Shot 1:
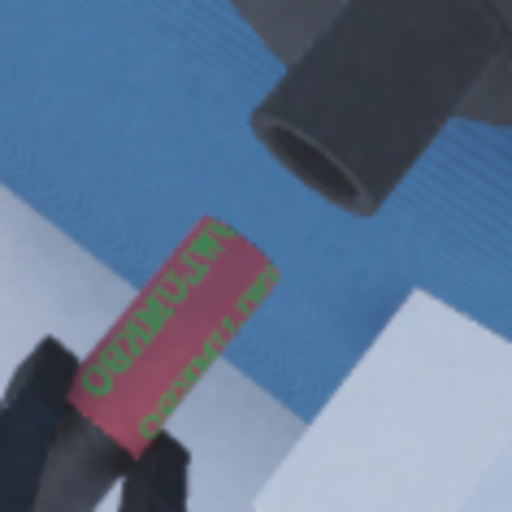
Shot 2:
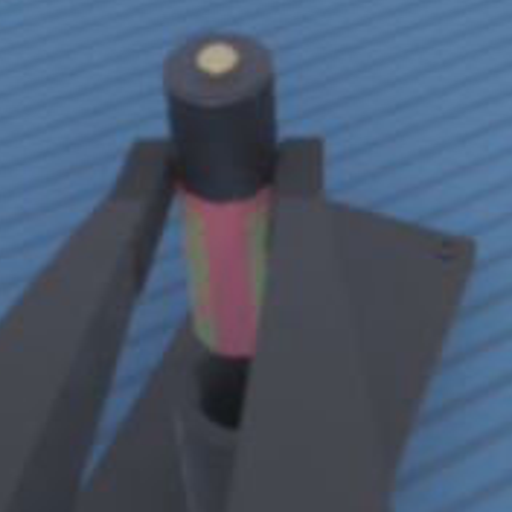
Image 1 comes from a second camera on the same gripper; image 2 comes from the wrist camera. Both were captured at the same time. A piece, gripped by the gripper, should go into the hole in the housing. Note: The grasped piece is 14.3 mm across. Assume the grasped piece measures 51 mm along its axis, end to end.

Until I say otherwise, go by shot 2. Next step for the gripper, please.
It's lined up and straight, so guide it straight in.
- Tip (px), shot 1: [242, 246]
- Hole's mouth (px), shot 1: [311, 165]
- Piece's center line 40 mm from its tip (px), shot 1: [58, 471]
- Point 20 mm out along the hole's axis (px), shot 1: [225, 271]
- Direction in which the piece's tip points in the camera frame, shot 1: [0.62, -0.75, 0.21]
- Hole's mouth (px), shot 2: [244, 380]
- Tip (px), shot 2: [241, 316]
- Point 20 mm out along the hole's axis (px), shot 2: [237, 298]
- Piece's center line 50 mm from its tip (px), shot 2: [217, 64]
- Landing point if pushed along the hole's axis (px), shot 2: [247, 380]
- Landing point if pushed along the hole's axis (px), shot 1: [309, 164]
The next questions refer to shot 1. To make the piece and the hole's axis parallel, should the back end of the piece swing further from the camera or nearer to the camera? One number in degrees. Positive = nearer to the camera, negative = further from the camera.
0
